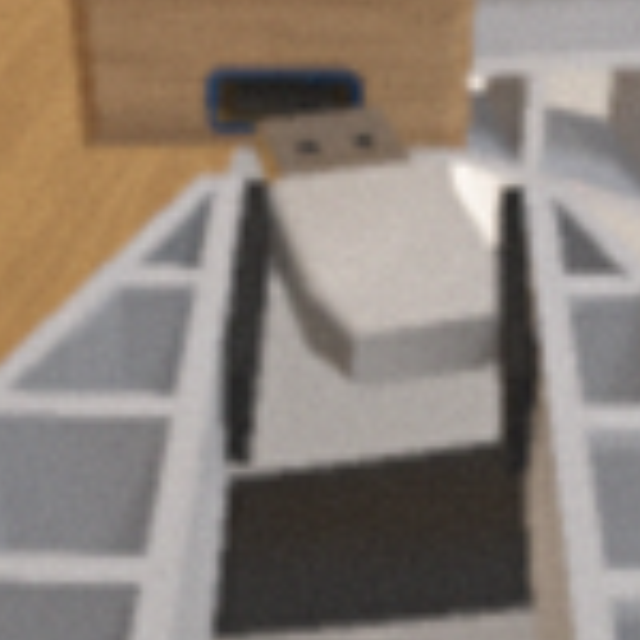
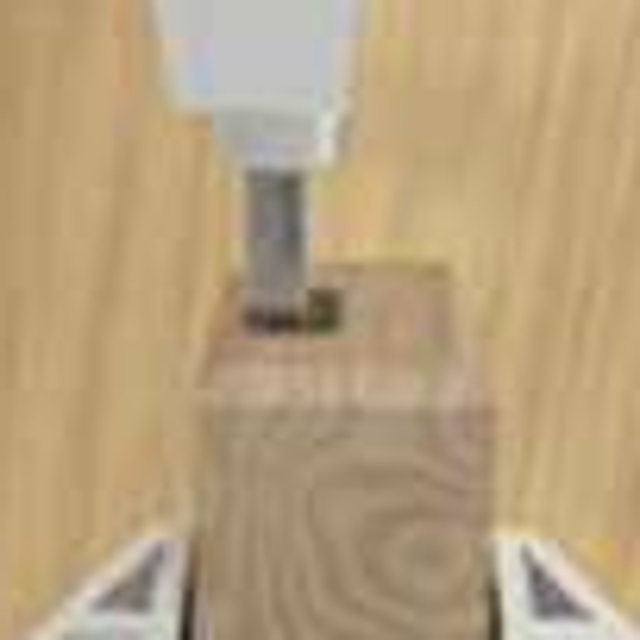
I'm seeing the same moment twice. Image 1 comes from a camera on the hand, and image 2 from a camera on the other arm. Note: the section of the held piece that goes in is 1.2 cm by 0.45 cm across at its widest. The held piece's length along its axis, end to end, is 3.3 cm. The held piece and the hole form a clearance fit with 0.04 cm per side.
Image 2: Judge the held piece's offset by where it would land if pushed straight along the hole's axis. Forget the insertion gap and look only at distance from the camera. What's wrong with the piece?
Too close to the camera.
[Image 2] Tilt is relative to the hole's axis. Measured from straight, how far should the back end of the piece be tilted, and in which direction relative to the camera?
16°, away from the camera
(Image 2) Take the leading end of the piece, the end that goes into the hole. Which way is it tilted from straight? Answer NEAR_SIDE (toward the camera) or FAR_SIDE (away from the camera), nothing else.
FAR_SIDE
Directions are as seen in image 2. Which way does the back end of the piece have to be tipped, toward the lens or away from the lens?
Away from the lens
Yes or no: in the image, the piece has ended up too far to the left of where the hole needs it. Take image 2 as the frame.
Yes
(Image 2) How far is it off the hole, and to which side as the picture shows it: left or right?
1 mm to the left
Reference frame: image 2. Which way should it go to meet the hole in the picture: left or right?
Right
